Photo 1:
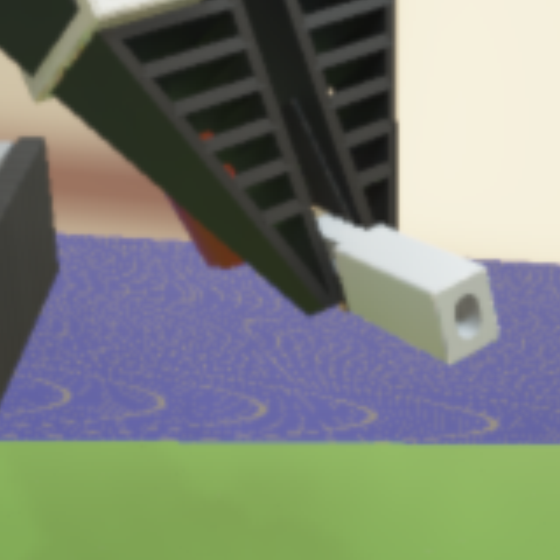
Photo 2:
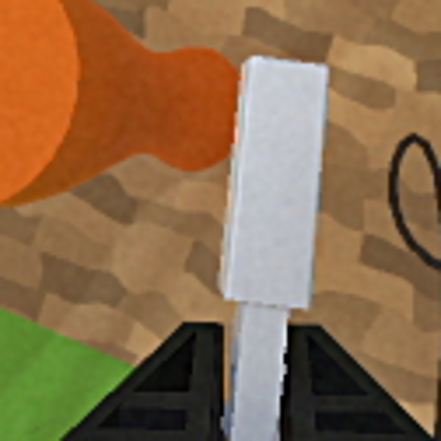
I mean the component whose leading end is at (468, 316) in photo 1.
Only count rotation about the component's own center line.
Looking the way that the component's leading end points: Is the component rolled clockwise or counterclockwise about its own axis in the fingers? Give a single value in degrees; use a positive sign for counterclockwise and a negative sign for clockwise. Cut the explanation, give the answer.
-5.2
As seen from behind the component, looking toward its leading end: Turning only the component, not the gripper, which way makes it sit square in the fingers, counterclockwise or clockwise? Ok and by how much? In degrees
counterclockwise, 5.2°
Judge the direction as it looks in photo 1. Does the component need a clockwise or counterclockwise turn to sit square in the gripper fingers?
clockwise
